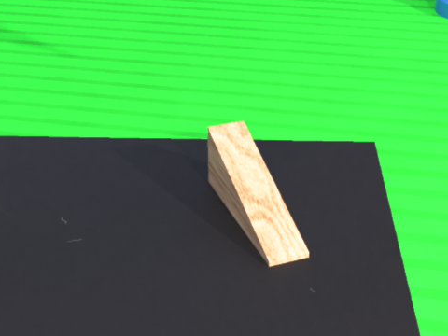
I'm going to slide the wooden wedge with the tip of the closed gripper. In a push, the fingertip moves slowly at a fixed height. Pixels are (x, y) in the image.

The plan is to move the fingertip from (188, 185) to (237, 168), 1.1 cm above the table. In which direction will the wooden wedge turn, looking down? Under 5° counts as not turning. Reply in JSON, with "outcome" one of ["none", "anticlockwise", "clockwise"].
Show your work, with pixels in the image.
In the image, it goes mostly right.
The center of mass is at (246, 186). Projected to the push's height, it's at (246, 191).
The push's line passes above the center of mass.
Pushing right, above the center of mass, turns it clockwise.
Answer: {"outcome": "clockwise"}
